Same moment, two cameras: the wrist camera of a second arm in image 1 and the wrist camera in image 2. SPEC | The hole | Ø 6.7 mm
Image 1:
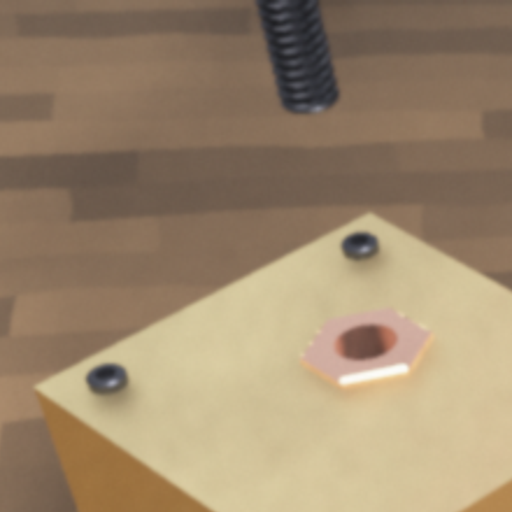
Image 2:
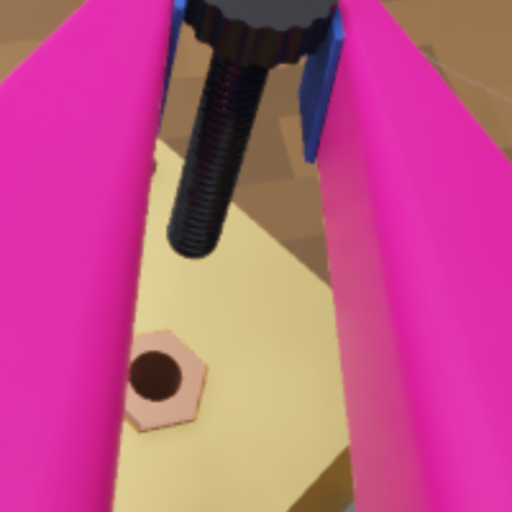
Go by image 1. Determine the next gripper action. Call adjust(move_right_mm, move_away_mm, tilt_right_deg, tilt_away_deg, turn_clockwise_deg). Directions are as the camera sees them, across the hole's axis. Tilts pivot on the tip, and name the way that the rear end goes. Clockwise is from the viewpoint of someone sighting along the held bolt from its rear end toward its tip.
adjust(-0.3, -0.2, 0, 0, 0)

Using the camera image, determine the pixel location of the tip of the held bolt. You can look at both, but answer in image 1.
(310, 100)

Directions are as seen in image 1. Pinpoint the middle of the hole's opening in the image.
(365, 342)

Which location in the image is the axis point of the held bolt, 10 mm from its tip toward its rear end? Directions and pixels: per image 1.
(288, 8)

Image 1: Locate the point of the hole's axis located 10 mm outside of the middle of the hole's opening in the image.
(346, 263)

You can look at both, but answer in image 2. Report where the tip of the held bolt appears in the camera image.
(192, 237)

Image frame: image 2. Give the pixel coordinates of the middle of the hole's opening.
(155, 375)

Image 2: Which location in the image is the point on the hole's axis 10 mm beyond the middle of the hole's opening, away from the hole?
(167, 331)

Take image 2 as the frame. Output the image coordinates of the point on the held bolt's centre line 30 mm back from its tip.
(242, 55)

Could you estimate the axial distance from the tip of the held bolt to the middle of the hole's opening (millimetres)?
28.9 mm

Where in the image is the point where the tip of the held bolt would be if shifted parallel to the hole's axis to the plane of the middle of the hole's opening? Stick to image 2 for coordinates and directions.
(153, 377)

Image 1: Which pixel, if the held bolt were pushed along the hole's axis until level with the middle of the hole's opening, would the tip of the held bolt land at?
(368, 340)

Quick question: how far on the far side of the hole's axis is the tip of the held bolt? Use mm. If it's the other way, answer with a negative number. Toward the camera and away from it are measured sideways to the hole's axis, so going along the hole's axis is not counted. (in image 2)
-0.3
